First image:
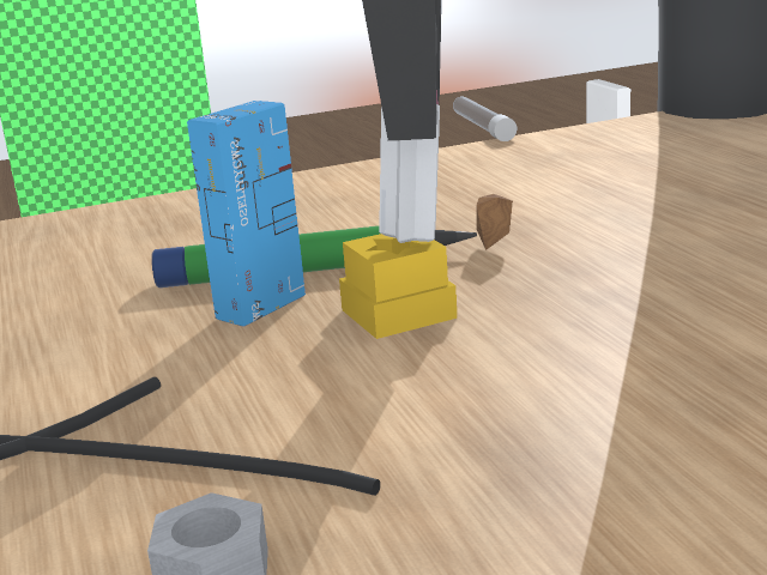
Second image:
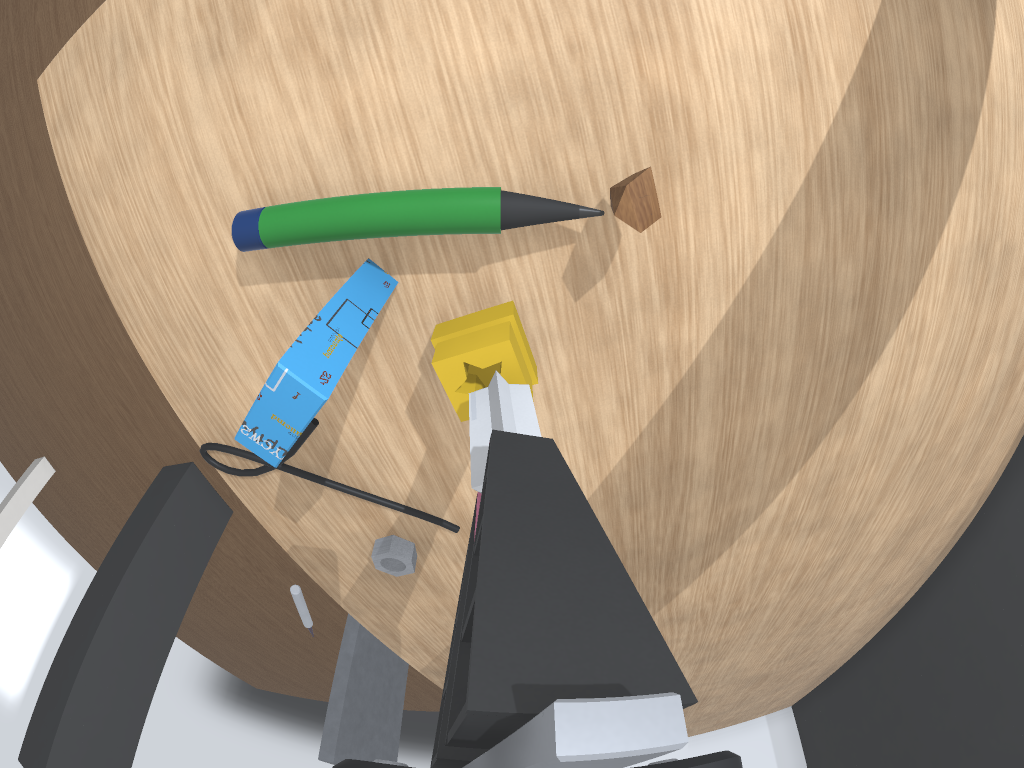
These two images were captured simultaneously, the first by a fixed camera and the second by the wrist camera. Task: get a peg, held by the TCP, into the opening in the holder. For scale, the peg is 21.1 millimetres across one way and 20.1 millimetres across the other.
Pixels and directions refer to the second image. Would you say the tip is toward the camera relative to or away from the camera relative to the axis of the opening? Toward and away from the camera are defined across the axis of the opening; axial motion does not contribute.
Away

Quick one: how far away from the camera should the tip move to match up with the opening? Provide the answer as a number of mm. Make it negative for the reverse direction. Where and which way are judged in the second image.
-2

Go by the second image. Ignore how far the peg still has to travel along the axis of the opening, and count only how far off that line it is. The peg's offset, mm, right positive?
6 mm

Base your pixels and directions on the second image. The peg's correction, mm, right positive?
-6 mm

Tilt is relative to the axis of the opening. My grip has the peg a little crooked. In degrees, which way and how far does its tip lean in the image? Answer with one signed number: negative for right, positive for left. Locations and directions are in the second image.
5.3°
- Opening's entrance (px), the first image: (393,244)
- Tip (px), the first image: (409,236)
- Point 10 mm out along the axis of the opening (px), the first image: (391,218)
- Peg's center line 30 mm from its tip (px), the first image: (412,154)
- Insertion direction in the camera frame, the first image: [0.08, 0.92, 0.37]
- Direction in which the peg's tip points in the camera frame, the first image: [-0.01, 0.94, 0.34]
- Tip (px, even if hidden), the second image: (499,395)
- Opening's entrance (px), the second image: (483,383)
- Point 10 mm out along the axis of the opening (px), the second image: (482,400)
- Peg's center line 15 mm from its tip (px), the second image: (503,421)
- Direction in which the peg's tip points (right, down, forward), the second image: [-0.09, -0.53, 0.84]
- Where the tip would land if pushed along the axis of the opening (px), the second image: (500,390)
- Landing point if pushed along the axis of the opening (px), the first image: (410,245)

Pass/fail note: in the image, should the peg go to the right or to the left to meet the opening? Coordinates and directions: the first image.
To the left

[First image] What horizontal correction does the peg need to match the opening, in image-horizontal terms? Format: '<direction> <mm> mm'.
left 6 mm
